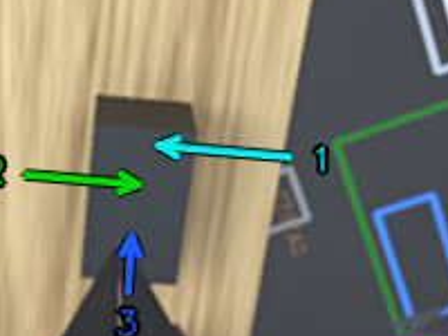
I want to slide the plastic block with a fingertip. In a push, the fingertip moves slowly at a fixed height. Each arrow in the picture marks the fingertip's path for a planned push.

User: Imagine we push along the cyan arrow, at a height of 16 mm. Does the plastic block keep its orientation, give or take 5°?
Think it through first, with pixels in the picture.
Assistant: The push goes from (289, 157) to (159, 145).
In the picture, it goes mostly left.
The center of mass is at (136, 189).
The push's line passes above the center of mass.
Pushing left, above the center of mass, turns it counterclockwise.
Answer: No.
